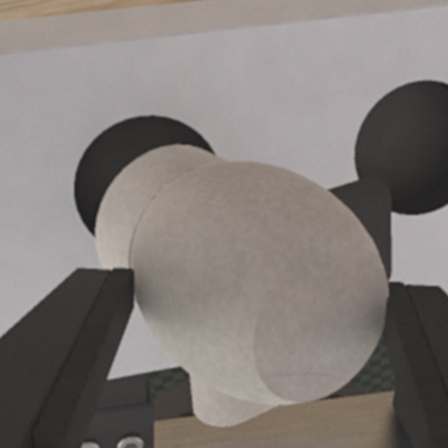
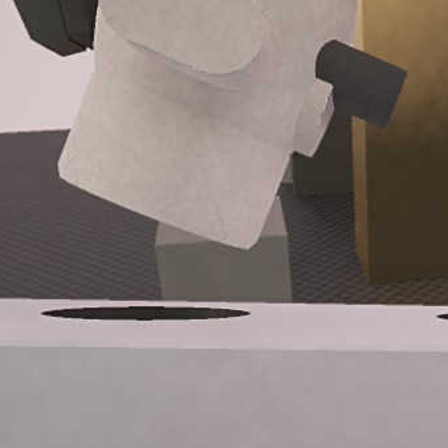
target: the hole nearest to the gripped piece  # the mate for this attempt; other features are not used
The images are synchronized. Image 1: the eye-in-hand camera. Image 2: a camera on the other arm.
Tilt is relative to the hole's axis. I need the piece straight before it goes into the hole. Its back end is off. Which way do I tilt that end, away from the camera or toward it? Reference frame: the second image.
Away from the camera.
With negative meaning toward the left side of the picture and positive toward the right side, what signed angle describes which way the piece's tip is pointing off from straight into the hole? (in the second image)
-20°
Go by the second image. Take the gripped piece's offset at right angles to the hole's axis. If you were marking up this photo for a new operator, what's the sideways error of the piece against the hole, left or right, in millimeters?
Right, 0.8 mm
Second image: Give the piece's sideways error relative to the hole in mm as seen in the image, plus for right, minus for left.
+0.8 mm
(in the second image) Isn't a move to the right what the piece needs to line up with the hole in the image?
No
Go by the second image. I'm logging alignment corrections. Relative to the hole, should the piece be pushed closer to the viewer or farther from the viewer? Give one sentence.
It should be pushed farther from the viewer.
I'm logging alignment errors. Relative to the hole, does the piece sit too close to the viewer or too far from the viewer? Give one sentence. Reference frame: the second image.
It sits too close to the viewer.
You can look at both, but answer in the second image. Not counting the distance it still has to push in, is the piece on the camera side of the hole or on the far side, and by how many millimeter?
On the camera side, 1.7 mm.
